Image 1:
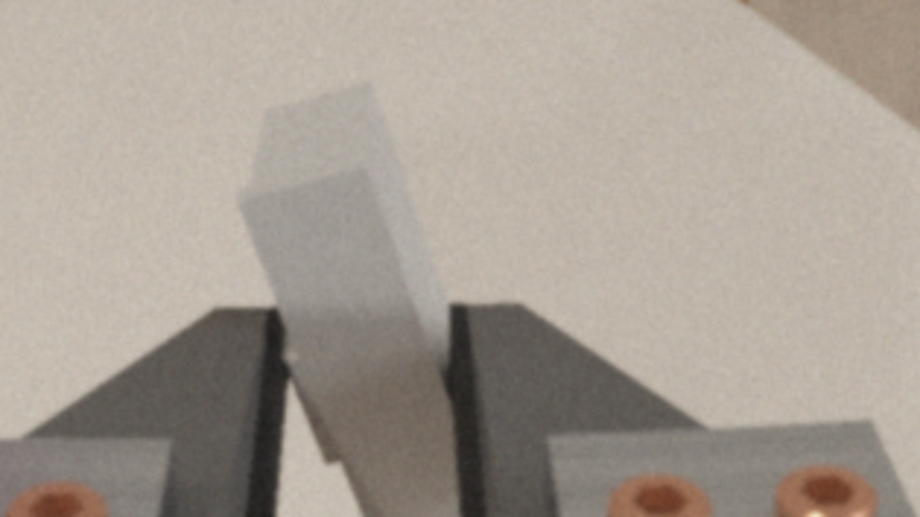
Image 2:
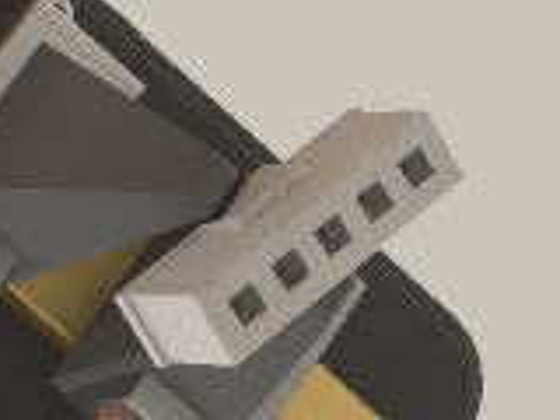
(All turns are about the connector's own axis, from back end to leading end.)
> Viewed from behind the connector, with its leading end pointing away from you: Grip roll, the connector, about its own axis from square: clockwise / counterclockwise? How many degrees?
Counterclockwise, 17°
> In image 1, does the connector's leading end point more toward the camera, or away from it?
Away
